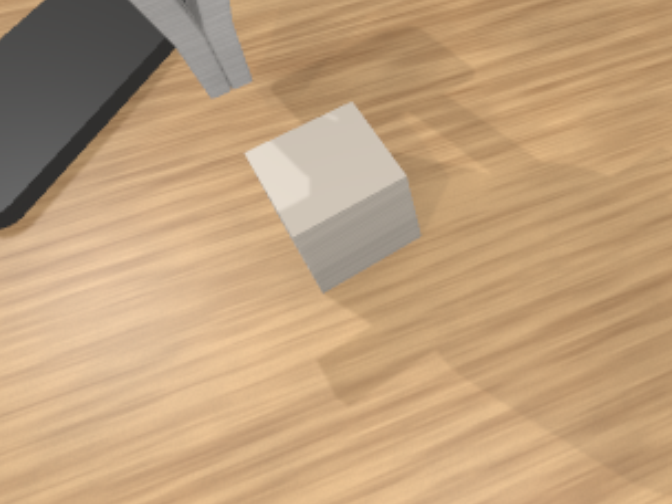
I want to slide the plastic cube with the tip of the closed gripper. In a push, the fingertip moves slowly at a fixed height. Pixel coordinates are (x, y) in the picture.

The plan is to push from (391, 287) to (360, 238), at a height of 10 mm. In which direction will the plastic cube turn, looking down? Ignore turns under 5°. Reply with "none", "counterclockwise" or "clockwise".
none
